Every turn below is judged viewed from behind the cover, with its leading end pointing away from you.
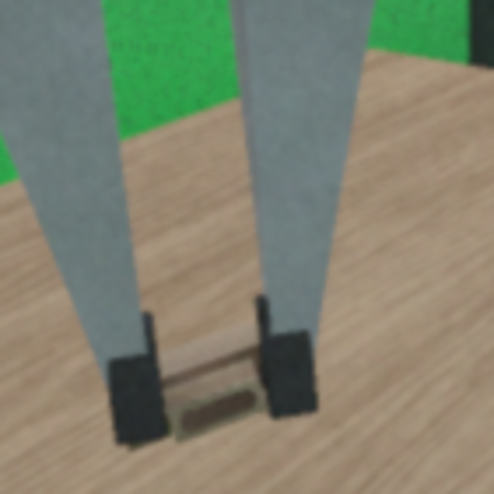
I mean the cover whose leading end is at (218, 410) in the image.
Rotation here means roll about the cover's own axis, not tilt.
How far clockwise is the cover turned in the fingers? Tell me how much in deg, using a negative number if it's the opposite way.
12.4
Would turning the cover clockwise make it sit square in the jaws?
no
